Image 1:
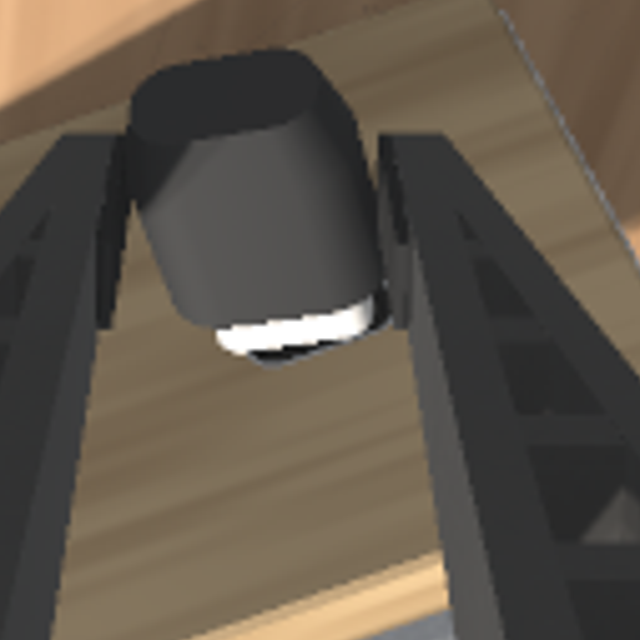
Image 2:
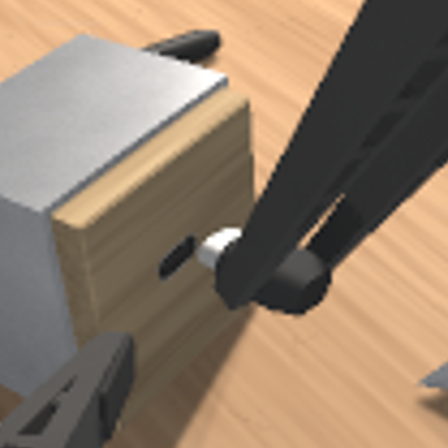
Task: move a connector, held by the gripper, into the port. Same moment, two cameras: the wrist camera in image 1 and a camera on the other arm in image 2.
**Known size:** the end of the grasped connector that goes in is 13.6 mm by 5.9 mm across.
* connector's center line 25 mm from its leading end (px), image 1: (229, 115)
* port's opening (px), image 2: (177, 257)
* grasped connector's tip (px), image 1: (295, 319)

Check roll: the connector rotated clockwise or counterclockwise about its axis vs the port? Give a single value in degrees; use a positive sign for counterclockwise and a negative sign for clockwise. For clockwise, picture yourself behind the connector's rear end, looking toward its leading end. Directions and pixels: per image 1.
-15

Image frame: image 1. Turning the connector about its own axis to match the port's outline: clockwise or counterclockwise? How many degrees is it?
counterclockwise, 15°
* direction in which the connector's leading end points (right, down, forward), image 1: [0.22, 0.68, 0.70]

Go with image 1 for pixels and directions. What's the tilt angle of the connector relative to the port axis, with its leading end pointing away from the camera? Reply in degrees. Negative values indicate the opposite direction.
-6
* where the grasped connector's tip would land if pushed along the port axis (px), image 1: (315, 381)
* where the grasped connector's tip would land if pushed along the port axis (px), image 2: (181, 230)
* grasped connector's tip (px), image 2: (215, 244)

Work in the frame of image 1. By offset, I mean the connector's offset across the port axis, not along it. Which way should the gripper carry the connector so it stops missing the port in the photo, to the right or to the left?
It should carry it to the right.
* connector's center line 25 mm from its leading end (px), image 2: (306, 288)
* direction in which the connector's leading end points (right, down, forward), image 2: [-0.84, -0.43, 0.32]
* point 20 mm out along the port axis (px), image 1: (280, 186)

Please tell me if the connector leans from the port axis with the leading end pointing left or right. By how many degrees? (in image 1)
right, 1°

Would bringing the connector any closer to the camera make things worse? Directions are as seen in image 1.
Yes
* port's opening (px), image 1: (319, 319)
